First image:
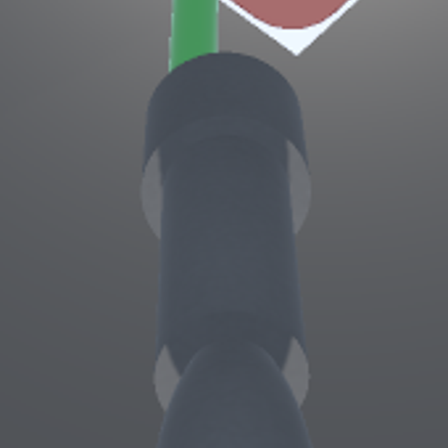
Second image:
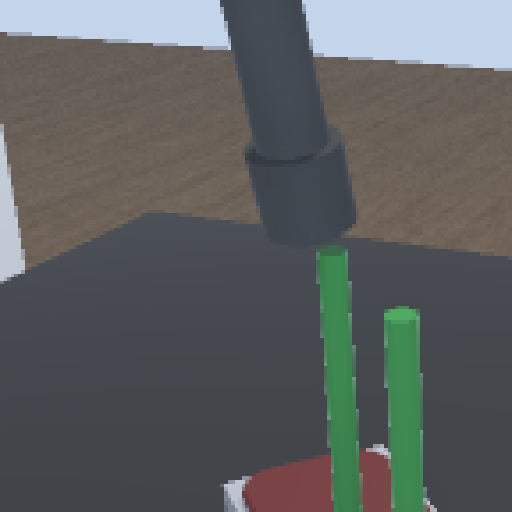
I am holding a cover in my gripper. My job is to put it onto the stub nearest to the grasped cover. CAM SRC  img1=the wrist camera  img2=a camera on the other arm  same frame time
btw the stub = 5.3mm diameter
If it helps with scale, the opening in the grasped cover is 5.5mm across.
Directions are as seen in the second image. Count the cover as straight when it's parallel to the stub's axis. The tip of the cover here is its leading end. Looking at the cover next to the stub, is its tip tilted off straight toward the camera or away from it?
Its tip is tilted off away from the camera.

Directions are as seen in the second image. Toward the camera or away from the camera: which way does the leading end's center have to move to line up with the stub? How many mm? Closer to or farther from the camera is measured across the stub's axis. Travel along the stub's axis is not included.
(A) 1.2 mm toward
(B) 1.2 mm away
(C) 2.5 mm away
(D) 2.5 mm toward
A

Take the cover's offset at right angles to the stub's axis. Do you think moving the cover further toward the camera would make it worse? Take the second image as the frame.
No

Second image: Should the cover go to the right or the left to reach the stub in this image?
The right

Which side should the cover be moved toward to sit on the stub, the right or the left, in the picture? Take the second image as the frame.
right

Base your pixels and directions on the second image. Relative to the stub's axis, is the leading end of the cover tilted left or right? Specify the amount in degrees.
Right, 7 deg
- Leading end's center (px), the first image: (223,122)
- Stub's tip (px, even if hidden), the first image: (191,99)
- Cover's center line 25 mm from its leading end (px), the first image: (227,245)
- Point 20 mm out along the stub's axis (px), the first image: (187,226)
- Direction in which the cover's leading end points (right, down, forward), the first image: [-0.02, -0.35, 0.94]
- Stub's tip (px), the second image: (332,251)
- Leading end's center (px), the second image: (310,223)
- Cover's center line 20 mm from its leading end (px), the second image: (287,116)
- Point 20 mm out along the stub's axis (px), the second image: (325,138)
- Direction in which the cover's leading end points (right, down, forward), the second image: [0.10, 0.83, 0.55]
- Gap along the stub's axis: 4.9 mm
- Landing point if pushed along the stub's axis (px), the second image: (312,249)
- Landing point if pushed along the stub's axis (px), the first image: (224,94)
